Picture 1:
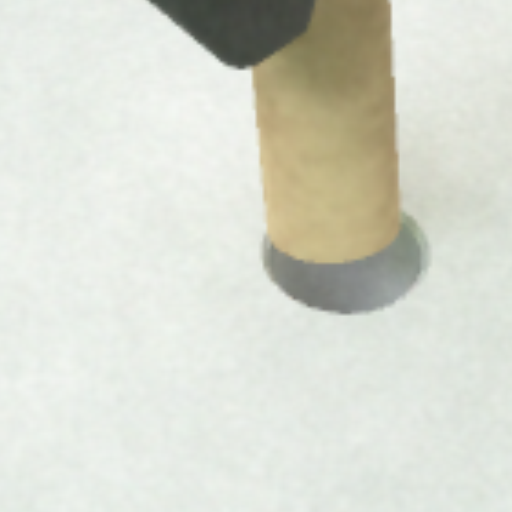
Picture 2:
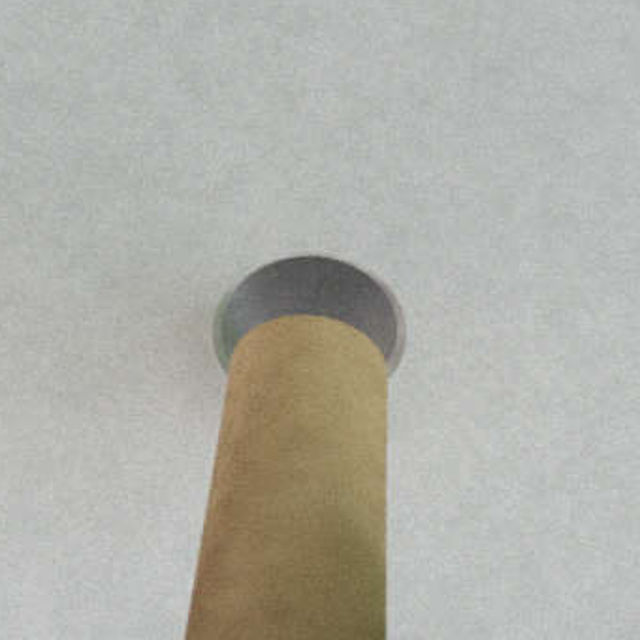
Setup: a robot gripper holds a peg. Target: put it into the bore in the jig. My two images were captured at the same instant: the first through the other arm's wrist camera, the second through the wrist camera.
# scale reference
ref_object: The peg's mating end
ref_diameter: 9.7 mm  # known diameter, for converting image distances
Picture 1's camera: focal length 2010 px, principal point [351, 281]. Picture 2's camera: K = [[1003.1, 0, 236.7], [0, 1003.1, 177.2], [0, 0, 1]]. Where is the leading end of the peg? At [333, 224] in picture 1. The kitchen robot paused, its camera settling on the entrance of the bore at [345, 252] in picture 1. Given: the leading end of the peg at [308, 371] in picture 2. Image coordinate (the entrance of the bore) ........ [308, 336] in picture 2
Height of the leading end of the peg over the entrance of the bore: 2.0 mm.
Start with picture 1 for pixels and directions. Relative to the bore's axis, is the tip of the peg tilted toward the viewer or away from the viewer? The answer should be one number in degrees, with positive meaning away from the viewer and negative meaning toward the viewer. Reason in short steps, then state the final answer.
If it were straight, the peg would be seen about 46° from end-on
It's seen about 56° from end-on
Its rear end leans 56 - 46 = 10° away from the viewer, so its tip points toward the viewer
Answer: -10

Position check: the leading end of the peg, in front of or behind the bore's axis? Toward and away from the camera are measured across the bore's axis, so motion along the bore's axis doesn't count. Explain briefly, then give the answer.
Picture 1: tip at [333, 224], bore at [345, 252]
Picture 2: tip at [308, 371], bore at [308, 336]
Let g be the gap along the axis, d the offset away from picture 1's camera, and s the offset to the right in picture 1
s ≈ -0.9 mm
In picture 1 it looks 2.0 mm out along the axis: 0.71 g + 0.71 d = 2.0
In picture 2 it looks 0.0 mm across the axis (right is positive): -0.76 d - 0.65 s = 0.0
Solving: g = 2.0 mm, d = 0.8 mm
Answer: behind

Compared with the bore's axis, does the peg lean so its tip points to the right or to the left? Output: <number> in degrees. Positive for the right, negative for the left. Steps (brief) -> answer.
Tip at [333, 224]
10 mm back along its center line: [325, 104]
If it were straight, that would be at [337, 119]
The difference has a component of 13.1 px to the left
At about 14.53 px/mm, that's 13.1 / 14.53 = 0.9 mm
Its rear end leans asin(0.9 / 10) = 5° that way, so its tip points to the right
Answer: 5
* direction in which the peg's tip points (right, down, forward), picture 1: [0.05, 0.81, 0.59]
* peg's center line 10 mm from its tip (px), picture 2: [296, 509]
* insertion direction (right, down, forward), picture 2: [0.06, -0.44, 0.90]
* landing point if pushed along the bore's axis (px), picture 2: [308, 352]
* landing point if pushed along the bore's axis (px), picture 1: [333, 243]

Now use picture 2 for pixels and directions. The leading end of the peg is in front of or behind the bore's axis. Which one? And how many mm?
1.3 mm behind

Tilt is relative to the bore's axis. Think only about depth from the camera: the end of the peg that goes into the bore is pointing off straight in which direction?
Toward the camera

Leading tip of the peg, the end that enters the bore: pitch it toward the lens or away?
Away
